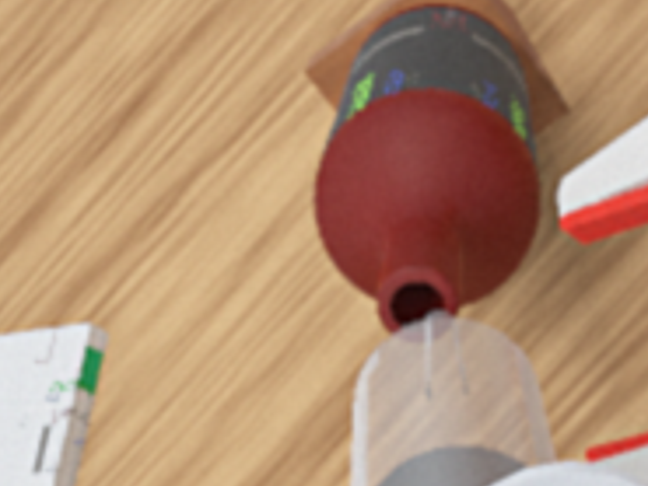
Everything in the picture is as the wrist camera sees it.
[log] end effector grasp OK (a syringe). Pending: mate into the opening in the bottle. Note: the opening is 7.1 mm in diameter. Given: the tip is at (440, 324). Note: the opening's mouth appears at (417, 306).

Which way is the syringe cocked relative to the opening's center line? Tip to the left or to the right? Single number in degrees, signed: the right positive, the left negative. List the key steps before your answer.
Tip at (440, 324)
30 mm back along its center line: (450, 436)
If it were straight, that would be at (434, 438)
The difference has a component of 16.3 px to the right
At about 9.5 px/mm, that's 16.3 / 9.5 = 1.7 mm
Its back end leans asin(1.7 / 30) = 3° that way, so its tip points to the left
So: -3
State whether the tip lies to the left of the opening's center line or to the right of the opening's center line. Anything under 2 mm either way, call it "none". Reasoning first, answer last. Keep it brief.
Tip at (440, 324), opening at (417, 306)
Gap along the axis ≈ 2.1 mm
Pushed straight in, it lands at (440, 317)
Its miss has a component of 24.2 px to the right
Scale that way ≈ 7.94 px/mm
Offset = 24.2 / 7.94 = 3.0 mm
So: right
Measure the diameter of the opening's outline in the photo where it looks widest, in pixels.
56
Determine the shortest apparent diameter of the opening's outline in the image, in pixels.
51
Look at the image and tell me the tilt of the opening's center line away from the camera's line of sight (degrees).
23
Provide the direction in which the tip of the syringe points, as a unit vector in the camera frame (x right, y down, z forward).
[-0.06, -0.38, 0.92]
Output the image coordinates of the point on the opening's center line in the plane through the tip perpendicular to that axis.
(416, 313)
